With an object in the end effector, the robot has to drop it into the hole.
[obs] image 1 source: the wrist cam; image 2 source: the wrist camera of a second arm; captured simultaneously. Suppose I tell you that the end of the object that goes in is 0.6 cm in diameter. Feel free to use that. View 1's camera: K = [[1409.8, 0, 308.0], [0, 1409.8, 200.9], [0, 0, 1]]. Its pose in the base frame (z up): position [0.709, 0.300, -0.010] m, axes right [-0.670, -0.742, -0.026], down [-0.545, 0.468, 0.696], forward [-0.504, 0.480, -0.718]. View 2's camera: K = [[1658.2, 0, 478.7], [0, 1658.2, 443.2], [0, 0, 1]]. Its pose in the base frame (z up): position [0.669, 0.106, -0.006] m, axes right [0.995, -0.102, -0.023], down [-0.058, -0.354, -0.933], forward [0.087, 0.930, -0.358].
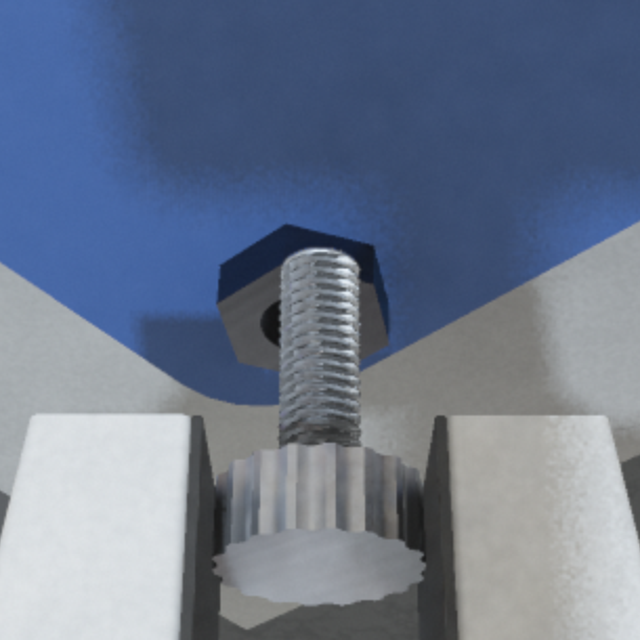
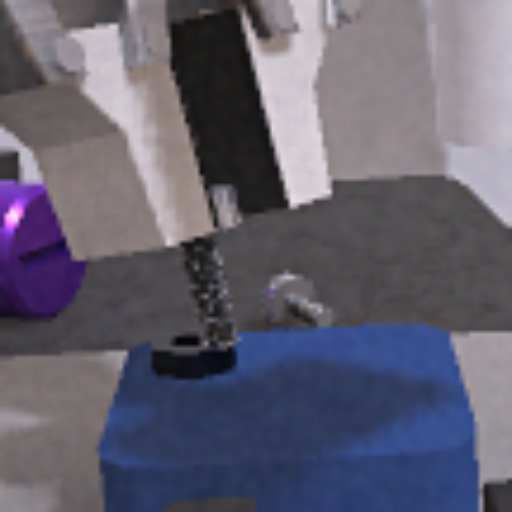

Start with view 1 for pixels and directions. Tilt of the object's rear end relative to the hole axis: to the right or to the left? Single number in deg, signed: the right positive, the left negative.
1
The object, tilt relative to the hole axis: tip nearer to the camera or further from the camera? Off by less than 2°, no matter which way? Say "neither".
Nearer
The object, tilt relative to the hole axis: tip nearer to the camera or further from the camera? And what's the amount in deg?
Nearer, 11°
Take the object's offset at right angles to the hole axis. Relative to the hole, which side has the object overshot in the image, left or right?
Right
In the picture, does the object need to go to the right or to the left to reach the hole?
It needs to go to the left.
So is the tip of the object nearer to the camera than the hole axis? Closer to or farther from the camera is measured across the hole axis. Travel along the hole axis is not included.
Yes
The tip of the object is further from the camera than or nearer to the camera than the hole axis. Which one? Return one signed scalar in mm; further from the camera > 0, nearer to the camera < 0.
-7.5
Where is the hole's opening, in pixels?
[304, 324]
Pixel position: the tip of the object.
[320, 266]
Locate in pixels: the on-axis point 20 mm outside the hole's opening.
[296, 543]
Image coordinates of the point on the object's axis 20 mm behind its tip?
[319, 517]
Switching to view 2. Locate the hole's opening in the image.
[193, 340]
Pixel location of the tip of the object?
[221, 345]
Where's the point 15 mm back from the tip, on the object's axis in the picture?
[199, 250]
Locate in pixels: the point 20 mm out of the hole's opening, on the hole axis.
[182, 214]
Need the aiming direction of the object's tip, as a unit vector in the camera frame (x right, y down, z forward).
[0.19, 0.95, 0.26]
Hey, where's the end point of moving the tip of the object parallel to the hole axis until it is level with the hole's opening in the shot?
[222, 349]
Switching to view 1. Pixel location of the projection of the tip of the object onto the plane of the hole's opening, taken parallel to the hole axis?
[320, 260]
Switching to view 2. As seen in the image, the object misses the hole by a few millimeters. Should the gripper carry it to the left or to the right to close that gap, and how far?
To the left, 4.3 mm
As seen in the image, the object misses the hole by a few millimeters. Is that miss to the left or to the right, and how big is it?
To the right, 4.3 mm
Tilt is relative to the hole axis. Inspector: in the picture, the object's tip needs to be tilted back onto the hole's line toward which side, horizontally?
Left
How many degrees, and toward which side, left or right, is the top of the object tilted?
8 degrees, left
